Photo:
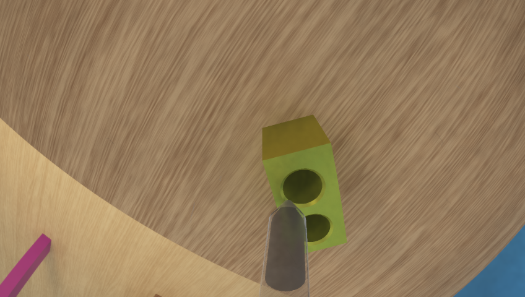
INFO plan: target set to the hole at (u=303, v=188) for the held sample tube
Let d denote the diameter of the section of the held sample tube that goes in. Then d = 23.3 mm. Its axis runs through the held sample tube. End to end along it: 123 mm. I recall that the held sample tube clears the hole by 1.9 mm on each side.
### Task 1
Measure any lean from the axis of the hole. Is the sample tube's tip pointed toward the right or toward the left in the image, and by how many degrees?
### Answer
Toward the right, 5°

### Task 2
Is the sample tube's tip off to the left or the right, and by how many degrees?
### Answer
The right, 5°

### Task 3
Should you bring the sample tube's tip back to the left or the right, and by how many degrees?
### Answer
The left, 5°

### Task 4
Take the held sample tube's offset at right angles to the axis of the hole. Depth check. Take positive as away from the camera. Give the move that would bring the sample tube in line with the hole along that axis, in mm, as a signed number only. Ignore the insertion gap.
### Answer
-9

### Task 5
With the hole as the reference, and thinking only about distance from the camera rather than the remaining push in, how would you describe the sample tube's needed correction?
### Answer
Closer to the camera

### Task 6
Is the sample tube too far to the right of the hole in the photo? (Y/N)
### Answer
N

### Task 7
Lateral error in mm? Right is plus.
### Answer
-12 mm
